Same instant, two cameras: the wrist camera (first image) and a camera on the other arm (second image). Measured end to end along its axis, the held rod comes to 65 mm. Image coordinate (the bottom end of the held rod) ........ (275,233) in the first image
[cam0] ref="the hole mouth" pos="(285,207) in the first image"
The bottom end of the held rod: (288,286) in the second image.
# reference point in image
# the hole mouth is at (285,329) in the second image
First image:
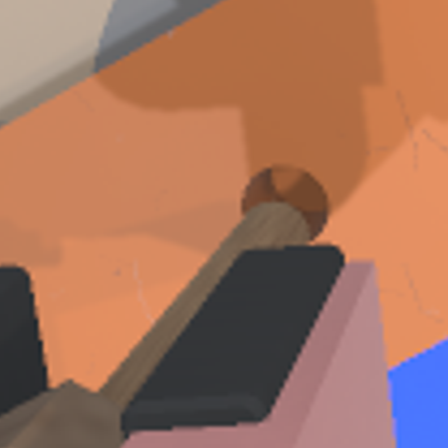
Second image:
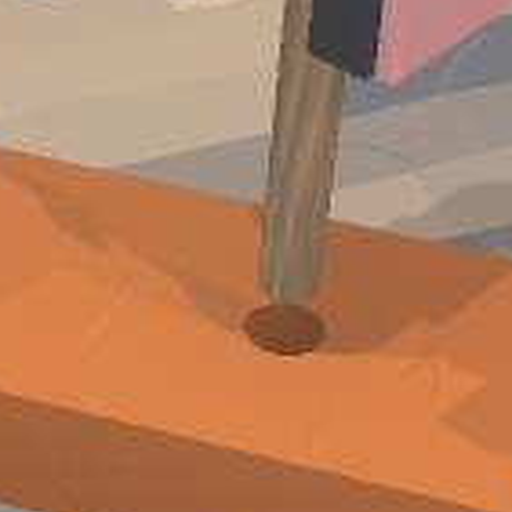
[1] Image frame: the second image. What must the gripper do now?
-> It's lined up and straight, so push it straight in.
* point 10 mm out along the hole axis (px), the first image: (264,235)
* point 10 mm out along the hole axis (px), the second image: (292,260)
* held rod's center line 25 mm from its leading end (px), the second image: (308,102)
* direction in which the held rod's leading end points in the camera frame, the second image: [0.00, 0.77, 0.64]
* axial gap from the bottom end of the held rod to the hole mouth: 6.9 mm
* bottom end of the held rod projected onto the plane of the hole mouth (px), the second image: (283,333)
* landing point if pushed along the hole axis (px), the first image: (289,214)
